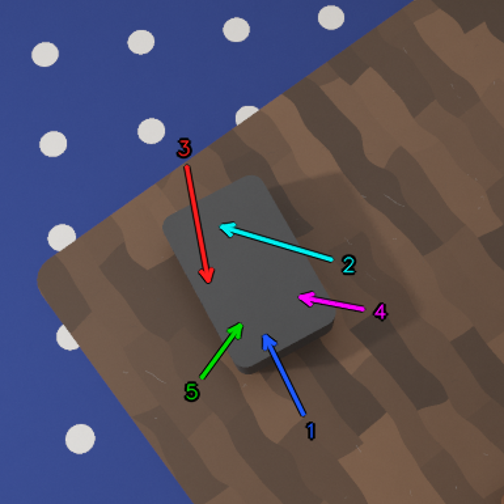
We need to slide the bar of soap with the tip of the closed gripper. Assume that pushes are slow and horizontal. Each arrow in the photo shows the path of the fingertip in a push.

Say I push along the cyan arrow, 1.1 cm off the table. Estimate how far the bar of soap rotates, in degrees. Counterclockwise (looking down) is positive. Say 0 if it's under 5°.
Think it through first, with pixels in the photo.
The push goes from (331, 259) to (222, 226).
In the photo, it goes mostly left.
The center of mass is at (249, 275).
The push's line passes above the center of mass.
Pushing left, above the center of mass, turns it counterclockwise.
Answer: 31
